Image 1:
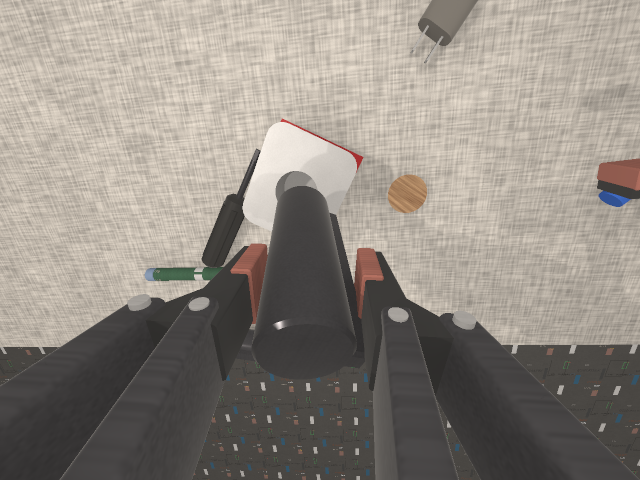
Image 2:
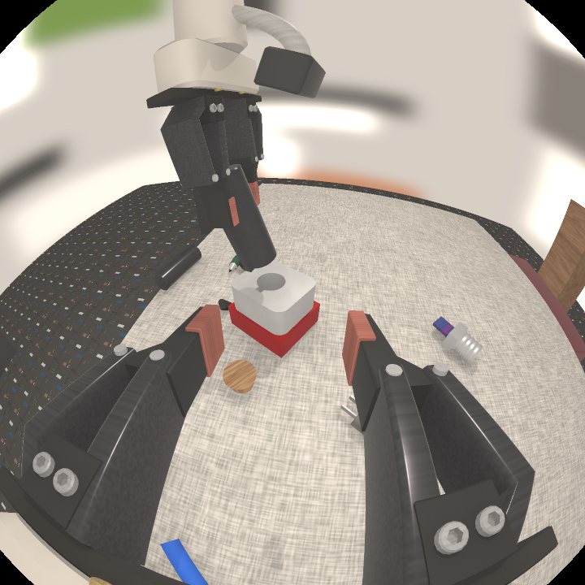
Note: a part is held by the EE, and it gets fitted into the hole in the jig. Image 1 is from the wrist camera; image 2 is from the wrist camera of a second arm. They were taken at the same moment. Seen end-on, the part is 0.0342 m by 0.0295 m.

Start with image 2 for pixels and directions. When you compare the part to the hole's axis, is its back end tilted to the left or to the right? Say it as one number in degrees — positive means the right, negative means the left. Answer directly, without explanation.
-18
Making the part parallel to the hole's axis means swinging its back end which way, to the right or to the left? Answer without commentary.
right
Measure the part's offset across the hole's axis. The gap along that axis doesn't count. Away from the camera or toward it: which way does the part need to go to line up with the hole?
away
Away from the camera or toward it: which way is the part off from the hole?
toward
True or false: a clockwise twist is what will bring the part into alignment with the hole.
True
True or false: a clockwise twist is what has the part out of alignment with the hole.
False
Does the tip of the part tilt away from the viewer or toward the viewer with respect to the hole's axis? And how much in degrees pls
away, 2°
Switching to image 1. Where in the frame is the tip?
(302, 209)
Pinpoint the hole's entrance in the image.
(296, 193)
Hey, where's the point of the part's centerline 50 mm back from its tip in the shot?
(303, 266)
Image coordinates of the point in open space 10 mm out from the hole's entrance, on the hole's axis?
(293, 195)
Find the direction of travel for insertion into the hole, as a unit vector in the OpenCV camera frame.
[0.08, -0.31, 0.95]
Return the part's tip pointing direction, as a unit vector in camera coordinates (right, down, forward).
[-0.07, -0.56, 0.82]
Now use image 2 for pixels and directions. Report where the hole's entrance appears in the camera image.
(271, 281)
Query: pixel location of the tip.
(262, 258)
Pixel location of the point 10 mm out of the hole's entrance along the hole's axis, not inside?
(270, 273)
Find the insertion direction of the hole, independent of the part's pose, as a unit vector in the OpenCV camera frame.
[-0.02, 0.73, 0.68]
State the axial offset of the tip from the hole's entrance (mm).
32.0 mm
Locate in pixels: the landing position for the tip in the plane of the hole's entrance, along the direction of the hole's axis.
(263, 285)
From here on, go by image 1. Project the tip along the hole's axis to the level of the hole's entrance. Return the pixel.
(308, 200)
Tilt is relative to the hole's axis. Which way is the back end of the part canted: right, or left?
It's canted right.
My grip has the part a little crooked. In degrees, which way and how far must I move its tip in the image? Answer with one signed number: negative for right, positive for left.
-8°
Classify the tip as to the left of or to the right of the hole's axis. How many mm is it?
right, 8.6 mm
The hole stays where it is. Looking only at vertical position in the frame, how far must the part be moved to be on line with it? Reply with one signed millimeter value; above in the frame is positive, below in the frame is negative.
+5.0 mm
